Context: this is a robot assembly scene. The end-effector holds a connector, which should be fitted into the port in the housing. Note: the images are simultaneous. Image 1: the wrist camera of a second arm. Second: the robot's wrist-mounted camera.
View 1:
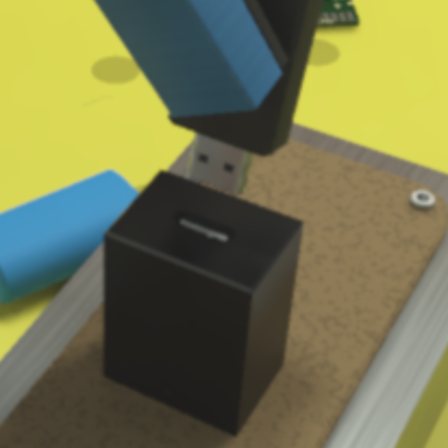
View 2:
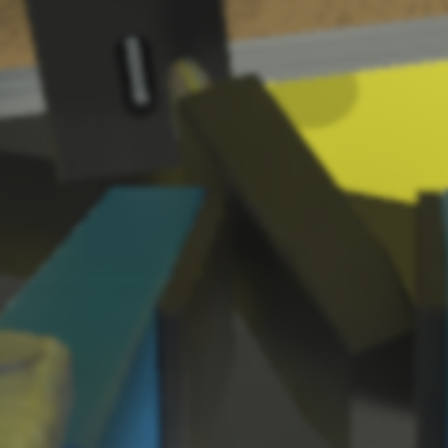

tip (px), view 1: (214, 184)
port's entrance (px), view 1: (204, 225)
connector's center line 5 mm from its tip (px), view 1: (222, 148)
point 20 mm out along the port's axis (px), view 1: (212, 100)
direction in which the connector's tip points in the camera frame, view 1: [-0.16, 0.90, 0.41]
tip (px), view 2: (185, 99)
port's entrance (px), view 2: (136, 77)
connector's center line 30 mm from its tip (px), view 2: (359, 358)
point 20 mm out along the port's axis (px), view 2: (148, 256)
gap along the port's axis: 4.1 mm
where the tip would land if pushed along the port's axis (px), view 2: (181, 65)
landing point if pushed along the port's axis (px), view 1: (213, 207)

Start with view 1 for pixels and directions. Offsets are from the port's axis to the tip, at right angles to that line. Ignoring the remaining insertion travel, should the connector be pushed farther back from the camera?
No.

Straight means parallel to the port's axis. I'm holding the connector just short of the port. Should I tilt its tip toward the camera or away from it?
Away from the camera.

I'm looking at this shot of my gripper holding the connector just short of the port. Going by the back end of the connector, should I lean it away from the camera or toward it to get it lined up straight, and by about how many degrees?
Toward the camera, 18°

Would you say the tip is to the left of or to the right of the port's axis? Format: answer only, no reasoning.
right

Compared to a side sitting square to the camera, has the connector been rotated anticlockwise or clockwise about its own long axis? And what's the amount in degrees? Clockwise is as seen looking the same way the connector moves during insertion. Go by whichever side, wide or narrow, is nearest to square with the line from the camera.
clockwise, 21°

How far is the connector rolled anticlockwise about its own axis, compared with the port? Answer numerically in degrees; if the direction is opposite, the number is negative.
-1

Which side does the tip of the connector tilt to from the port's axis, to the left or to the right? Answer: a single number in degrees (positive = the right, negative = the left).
-8

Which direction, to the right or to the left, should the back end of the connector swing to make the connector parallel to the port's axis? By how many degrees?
left, 8°
